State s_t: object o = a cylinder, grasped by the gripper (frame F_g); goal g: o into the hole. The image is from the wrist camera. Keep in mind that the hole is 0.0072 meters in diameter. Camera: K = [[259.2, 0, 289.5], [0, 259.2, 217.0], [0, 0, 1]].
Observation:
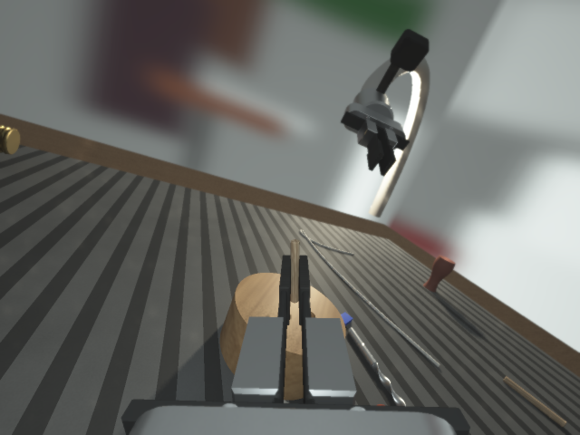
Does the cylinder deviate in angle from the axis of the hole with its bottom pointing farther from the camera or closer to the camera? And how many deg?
farther, 8°
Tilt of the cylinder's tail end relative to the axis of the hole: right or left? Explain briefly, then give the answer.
Bottom at (294, 300)
30 mm back along its center line: (295, 257)
If it were straight, that would be at (312, 259)
The difference has a component of 16.8 px left
At about 1.72 px/mm, that's 16.8 / 1.72 = 9.8 mm
Its tail end leans asin(9.8 / 30) = 19° that way, so its bottom points right
Answer: left
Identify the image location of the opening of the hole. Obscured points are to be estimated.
(310, 314)
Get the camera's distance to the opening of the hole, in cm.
17.1 cm
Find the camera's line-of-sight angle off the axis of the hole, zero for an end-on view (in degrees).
57°
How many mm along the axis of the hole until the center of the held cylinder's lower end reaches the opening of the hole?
3.9 mm
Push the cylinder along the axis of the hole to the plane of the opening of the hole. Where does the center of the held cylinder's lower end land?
(292, 305)
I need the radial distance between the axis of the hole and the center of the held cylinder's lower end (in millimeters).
12.1 mm
